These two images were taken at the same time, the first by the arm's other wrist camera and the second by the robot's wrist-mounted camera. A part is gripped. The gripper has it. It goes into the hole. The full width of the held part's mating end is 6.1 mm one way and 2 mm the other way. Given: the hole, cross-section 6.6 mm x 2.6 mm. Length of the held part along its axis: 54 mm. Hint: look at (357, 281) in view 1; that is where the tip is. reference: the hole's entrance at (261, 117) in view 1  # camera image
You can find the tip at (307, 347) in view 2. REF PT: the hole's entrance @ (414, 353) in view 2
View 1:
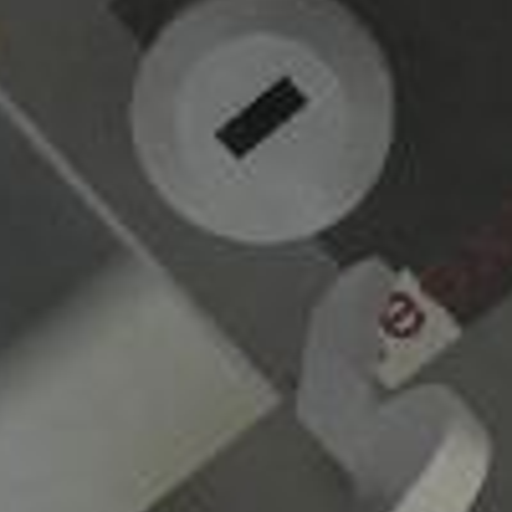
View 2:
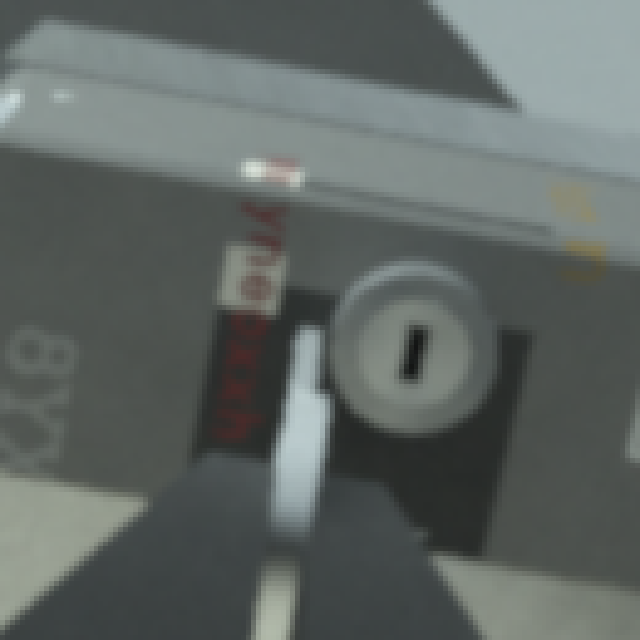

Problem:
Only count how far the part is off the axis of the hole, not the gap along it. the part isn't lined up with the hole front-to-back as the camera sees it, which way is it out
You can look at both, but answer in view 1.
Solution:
back, away from the camera
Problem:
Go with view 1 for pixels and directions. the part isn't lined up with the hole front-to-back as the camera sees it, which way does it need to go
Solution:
forward, toward the camera
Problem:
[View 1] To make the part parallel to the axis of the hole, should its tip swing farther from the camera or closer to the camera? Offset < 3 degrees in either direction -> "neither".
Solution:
neither
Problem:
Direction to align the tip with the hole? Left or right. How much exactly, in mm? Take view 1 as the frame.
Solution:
8.5 mm left
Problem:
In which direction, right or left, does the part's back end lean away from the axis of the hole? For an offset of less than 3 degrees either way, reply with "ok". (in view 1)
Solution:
ok
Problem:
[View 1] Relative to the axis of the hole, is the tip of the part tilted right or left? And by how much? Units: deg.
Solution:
0 degrees
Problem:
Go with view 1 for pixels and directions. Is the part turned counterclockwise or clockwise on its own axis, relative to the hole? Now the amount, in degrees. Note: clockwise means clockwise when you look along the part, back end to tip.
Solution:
0 degrees
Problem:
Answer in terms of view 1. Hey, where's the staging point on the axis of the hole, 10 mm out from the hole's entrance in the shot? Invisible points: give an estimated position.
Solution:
(251, 156)
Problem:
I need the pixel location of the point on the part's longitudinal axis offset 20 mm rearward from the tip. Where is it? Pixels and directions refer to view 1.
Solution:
(345, 384)
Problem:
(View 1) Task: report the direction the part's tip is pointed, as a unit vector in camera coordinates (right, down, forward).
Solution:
[0.01, -0.22, 0.98]
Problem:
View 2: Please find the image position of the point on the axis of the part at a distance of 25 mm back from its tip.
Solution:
(296, 434)
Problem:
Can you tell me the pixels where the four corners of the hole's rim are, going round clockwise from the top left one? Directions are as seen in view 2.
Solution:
(408, 322), (432, 327), (419, 384), (396, 379)
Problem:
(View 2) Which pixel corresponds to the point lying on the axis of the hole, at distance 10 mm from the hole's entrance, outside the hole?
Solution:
(415, 384)
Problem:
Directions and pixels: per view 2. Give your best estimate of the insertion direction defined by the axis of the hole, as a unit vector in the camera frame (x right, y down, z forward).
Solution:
[0.01, -0.22, 0.98]
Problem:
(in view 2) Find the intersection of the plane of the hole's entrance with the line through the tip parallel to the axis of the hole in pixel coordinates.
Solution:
(310, 325)
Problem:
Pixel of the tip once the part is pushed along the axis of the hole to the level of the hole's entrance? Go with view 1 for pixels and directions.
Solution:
(361, 248)
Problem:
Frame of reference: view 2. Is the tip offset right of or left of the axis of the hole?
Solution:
left
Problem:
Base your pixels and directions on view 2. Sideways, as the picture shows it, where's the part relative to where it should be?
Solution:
Too far left
